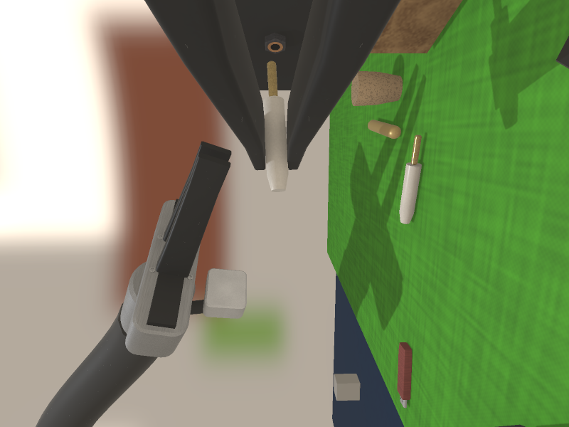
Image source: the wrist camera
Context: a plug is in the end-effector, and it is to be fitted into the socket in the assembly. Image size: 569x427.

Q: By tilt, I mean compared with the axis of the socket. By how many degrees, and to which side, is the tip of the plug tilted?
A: 2.4° to the left
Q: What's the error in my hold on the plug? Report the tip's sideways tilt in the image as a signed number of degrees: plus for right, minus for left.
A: -2.4°
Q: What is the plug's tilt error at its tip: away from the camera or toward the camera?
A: The tip is off by 1.9° toward the camera.
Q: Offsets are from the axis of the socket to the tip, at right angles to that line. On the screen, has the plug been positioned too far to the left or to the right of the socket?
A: It has been positioned too far to the left.
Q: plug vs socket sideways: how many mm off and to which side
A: 1.8 mm, left
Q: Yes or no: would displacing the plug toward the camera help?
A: No
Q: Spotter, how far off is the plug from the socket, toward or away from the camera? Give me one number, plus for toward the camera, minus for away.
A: +1.5 mm
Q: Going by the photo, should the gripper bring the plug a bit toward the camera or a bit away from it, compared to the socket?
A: A bit away from the camera, 1.5 mm.
